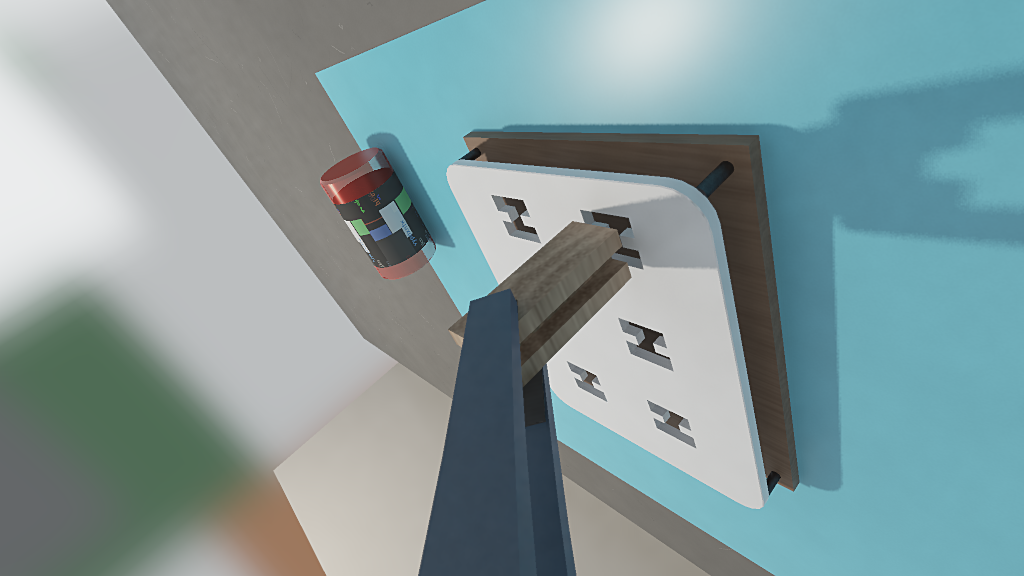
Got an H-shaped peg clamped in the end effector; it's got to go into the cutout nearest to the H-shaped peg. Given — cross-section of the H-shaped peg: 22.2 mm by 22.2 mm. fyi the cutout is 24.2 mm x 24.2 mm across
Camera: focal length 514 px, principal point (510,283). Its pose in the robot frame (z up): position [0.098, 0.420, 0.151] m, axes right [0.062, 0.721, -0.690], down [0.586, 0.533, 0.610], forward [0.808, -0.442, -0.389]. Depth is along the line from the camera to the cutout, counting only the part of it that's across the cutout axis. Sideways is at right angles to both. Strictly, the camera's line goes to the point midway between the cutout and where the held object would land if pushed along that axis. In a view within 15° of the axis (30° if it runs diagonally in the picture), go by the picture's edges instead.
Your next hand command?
It's lined up and straight, so push it straight in.
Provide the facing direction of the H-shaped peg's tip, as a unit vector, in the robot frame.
[0.00, 0.00, -1.00]
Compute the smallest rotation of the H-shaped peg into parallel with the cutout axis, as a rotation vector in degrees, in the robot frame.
[0, 0, 0]
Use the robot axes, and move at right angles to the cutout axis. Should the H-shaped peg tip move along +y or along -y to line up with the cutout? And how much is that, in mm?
0.3 mm -y
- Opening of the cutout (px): (611,239)
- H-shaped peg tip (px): (601,248)
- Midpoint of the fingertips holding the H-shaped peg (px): (510,330)
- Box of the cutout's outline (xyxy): [580, 209, 642, 269]
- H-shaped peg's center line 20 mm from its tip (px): (567,280)
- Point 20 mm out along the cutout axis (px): (578,270)
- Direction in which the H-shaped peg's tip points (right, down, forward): [0.69, -0.61, 0.39]
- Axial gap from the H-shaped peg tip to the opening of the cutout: 6.4 mm
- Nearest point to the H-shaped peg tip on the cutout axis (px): (601,249)
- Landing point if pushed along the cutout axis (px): (612,239)
